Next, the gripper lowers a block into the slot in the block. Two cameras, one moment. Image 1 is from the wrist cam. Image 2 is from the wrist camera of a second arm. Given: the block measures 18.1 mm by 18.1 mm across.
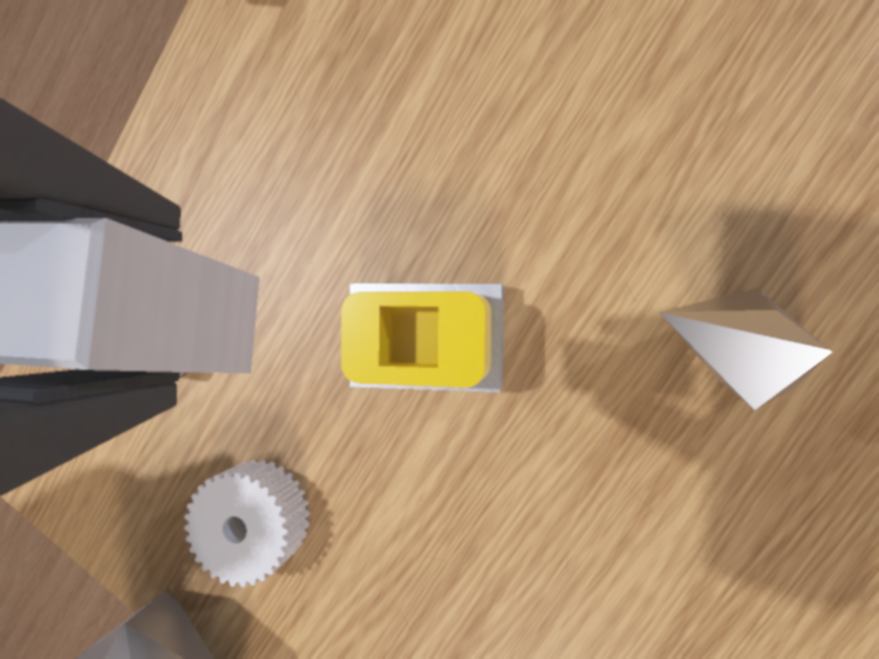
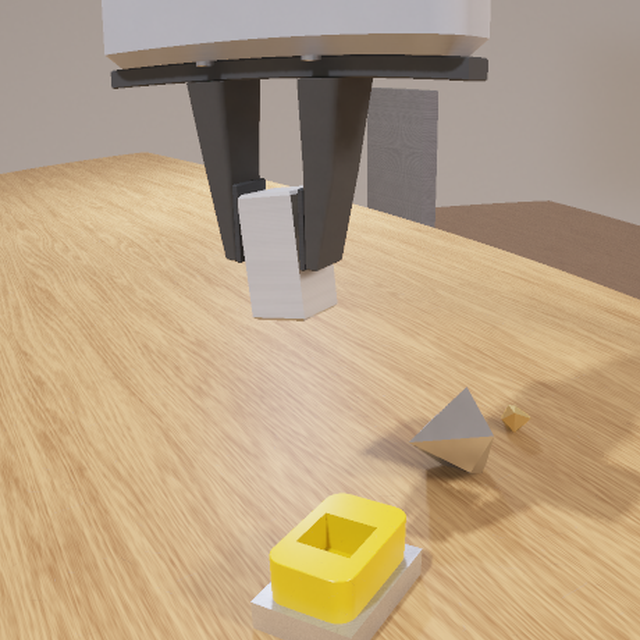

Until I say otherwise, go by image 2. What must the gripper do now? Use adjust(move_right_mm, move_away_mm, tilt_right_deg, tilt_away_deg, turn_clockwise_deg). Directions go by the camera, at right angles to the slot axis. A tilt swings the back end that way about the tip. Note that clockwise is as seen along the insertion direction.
adjust(11.9, 10.2, 5, -5, -1)
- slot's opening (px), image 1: [408, 336]
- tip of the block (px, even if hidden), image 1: [214, 323]
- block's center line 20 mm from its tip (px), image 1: [134, 309]
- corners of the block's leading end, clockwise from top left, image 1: [181, 281], [257, 283], [249, 368], [172, 363]
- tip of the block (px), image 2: [295, 313]
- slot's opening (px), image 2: [337, 534]
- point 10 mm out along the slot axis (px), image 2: [336, 510]
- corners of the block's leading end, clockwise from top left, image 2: [257, 319], [288, 306], [333, 307], [304, 321]
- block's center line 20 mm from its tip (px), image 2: [287, 246]
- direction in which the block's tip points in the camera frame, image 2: [0.10, 0.89, 0.44]
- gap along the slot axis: 85 mm
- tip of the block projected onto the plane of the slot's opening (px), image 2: [303, 551]
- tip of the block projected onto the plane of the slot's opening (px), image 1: [367, 321]
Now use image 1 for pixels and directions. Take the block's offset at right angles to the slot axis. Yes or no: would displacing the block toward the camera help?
Yes
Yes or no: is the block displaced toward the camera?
No
